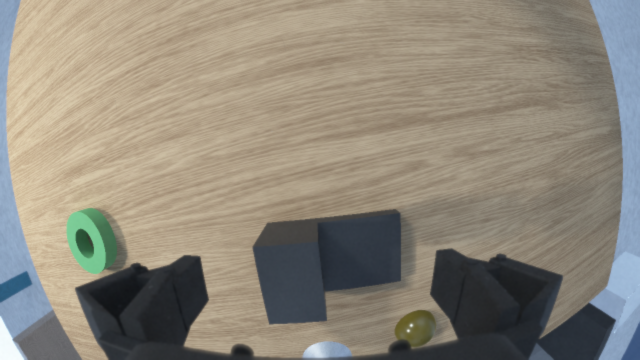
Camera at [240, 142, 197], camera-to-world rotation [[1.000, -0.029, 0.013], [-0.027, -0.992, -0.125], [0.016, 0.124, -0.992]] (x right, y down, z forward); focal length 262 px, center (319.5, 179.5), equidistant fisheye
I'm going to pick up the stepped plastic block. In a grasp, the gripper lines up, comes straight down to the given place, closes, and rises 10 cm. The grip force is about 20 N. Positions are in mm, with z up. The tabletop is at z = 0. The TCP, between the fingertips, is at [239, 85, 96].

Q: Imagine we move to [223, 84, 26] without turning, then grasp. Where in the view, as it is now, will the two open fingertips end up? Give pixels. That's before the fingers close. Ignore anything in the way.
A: [220, 233] and [369, 231]

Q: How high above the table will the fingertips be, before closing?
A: 26 mm

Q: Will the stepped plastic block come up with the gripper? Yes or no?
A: Yes

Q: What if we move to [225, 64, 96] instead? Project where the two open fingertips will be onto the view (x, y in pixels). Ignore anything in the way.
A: [188, 311] and [400, 313]

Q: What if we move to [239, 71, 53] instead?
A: [234, 267] and [403, 263]
